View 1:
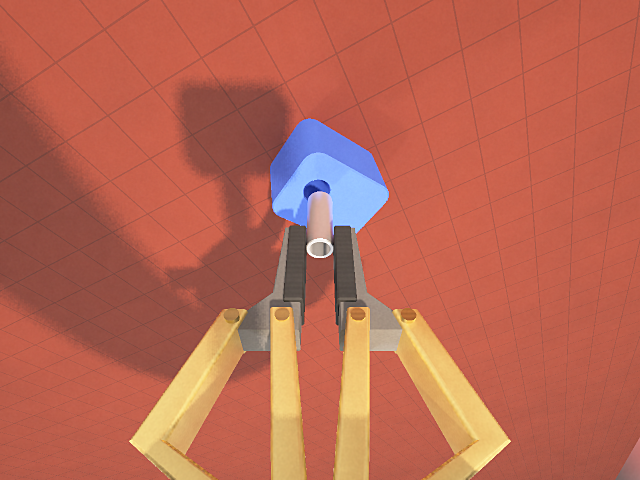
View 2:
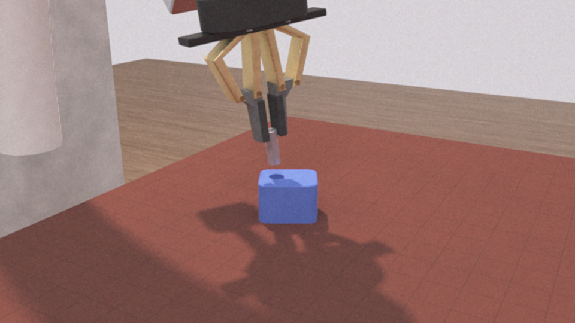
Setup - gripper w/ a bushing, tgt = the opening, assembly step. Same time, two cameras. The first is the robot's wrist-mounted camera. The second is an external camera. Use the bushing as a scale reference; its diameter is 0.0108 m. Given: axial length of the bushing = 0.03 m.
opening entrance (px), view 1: x=317, y=191
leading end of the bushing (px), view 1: x=320, y=201
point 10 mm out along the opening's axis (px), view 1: x=319, y=204
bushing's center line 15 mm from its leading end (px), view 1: x=320, y=223
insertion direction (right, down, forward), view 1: [-0.13, -0.69, 0.71]
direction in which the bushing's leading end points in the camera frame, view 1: [0.00, -0.70, 0.72]
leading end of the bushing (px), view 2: x=274, y=162
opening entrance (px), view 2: x=276, y=176
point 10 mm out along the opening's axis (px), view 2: x=276, y=165
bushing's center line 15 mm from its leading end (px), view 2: x=272, y=146
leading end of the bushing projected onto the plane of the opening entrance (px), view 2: x=274, y=175
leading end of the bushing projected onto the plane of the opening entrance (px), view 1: x=316, y=185
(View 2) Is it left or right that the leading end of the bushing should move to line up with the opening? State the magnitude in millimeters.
1.8 mm right
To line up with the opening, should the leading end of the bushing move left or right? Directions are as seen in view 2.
right
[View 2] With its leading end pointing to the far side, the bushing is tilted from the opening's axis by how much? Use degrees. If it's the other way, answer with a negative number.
4
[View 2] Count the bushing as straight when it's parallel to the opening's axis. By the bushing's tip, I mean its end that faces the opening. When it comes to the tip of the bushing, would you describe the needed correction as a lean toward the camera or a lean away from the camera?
Toward
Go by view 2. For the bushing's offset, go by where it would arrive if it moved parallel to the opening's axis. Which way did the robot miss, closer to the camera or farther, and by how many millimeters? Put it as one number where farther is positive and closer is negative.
+2.6 mm
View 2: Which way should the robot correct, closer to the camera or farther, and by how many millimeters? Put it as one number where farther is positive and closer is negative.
-2.6 mm
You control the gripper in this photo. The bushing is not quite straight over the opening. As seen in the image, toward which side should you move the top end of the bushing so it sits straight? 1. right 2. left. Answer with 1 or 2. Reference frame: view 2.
1
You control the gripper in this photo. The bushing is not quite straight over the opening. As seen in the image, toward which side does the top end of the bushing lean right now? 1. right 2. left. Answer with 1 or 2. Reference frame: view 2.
2
